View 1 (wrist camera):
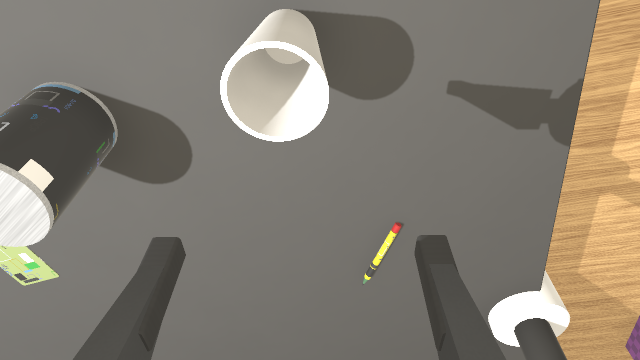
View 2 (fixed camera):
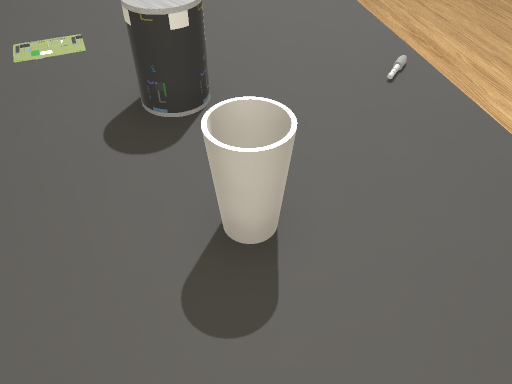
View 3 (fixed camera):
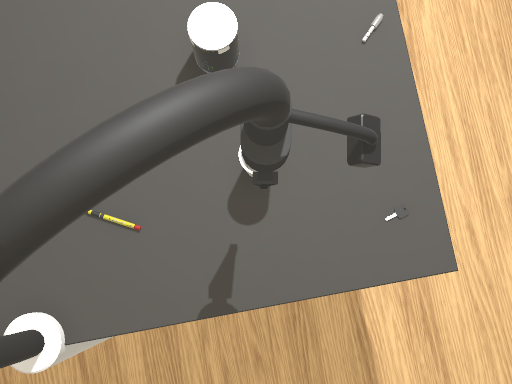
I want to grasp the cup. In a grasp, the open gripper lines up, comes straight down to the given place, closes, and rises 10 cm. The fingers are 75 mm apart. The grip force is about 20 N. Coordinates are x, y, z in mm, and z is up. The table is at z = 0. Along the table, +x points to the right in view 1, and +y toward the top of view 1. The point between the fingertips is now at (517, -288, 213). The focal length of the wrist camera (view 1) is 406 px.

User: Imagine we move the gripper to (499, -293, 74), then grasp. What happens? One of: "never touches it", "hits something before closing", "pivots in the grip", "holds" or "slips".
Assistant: holds
